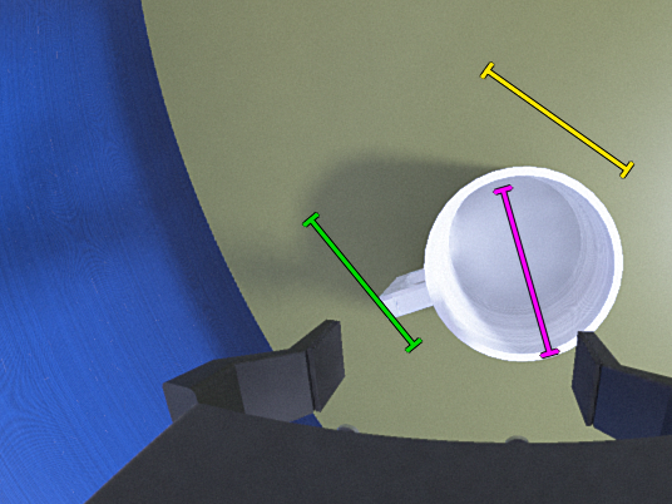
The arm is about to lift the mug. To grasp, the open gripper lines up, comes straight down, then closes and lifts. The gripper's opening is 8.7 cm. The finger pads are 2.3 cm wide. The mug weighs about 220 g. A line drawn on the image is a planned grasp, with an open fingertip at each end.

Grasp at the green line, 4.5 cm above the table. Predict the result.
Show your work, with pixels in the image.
Open fingertips: (310, 219) and (413, 345)
Way in: clear.
The fingers overlap it by 1.9 cm from their tips.
They meet a corner or a slope.
That's too steep for friction to hold.
Answer: It slips out as the fingers close.
